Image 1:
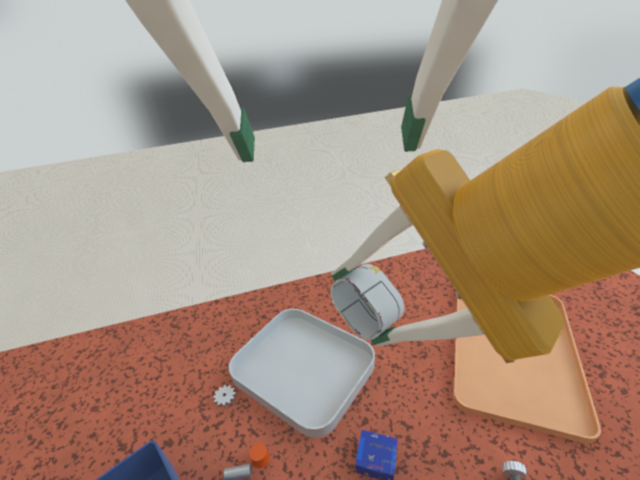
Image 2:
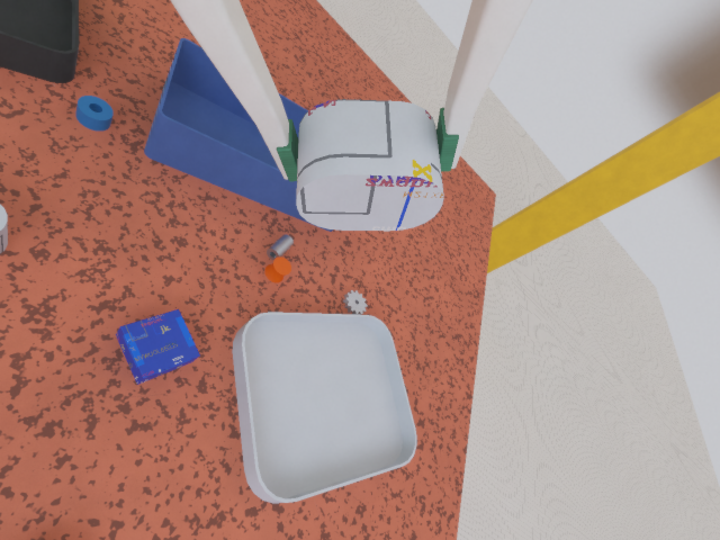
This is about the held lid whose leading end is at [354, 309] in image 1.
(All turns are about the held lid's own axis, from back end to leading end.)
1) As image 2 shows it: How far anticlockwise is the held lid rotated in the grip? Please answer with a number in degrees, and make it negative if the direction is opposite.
-8.3

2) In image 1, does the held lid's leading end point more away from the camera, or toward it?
Toward

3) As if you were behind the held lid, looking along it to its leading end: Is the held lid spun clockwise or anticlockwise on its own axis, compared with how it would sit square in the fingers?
Clockwise

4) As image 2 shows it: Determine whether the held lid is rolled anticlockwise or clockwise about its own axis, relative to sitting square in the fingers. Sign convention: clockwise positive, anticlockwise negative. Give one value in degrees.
8.3

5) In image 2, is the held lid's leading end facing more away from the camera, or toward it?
Away
